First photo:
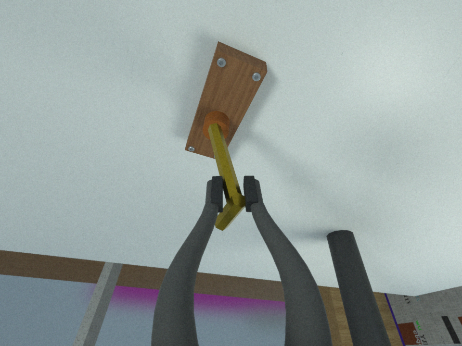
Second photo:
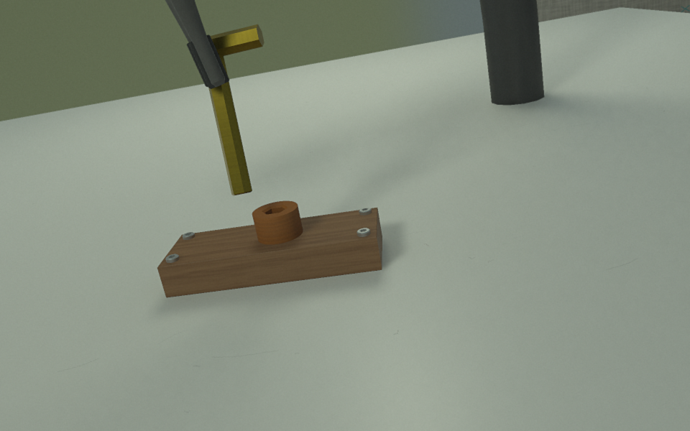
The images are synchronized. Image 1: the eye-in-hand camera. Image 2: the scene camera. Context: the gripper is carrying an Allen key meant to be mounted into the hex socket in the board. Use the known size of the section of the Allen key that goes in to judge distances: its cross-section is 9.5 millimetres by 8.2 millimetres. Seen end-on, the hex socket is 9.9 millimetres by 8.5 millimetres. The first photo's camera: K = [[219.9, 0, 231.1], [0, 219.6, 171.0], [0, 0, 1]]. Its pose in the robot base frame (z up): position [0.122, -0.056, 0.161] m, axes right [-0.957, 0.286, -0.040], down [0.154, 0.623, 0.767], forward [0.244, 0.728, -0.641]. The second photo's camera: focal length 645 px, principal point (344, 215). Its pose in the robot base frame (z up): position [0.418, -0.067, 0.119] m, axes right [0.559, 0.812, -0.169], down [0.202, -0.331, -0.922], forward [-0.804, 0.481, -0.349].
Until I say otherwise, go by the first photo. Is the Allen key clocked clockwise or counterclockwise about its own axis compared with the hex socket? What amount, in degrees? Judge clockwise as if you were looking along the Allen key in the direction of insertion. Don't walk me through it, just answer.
3 degrees clockwise
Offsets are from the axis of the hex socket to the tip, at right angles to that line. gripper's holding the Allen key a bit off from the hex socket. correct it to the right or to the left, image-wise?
to the right
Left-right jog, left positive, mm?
-2 mm
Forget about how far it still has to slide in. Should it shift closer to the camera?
No
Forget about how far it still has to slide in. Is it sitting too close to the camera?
Yes
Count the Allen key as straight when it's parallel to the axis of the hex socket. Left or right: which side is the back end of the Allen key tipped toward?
Right
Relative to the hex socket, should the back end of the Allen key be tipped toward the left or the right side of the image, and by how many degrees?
Toward the left side, 16 degrees
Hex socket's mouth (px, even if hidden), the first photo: (215, 131)
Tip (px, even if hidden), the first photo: (214, 127)
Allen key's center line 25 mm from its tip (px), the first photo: (221, 153)
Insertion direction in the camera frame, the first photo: [0.04, -0.77, 0.64]
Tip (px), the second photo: (242, 193)
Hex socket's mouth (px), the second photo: (274, 209)
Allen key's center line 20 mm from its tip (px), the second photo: (232, 148)
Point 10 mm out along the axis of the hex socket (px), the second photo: (270, 188)
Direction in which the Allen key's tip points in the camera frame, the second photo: [0.20, 0.98, 0.08]
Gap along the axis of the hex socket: 10 mm
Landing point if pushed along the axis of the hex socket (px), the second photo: (247, 216)
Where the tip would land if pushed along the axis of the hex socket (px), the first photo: (215, 118)
